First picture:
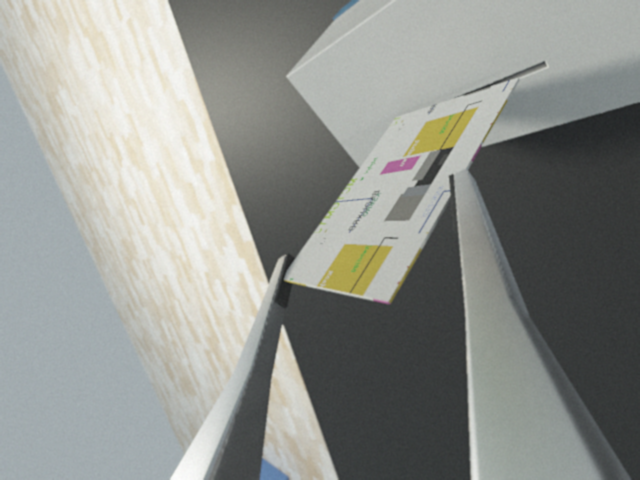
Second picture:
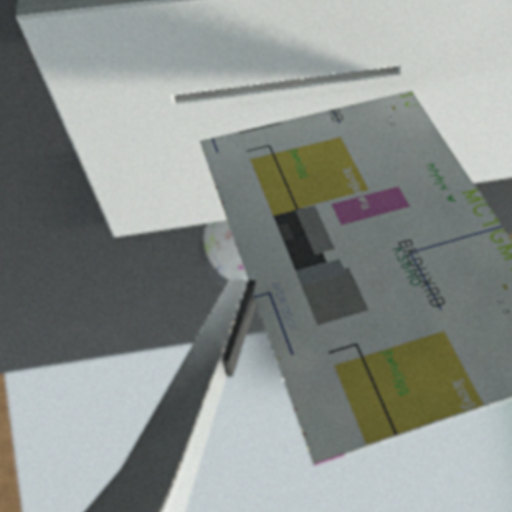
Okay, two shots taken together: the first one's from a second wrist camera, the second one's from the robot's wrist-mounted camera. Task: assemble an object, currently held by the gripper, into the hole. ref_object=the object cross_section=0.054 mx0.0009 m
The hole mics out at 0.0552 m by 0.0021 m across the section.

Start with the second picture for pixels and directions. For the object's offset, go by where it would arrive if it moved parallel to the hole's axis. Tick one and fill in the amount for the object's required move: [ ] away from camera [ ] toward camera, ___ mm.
Toward camera, 4.7 mm
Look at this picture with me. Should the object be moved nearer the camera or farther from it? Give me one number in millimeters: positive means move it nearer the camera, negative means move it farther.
+4.7 mm
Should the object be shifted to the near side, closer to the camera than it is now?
Yes
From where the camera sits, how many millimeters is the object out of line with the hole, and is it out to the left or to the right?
2.8 mm, to the right
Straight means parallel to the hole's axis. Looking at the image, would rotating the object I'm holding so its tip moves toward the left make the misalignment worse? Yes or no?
Yes
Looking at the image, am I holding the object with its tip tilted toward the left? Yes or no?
Yes
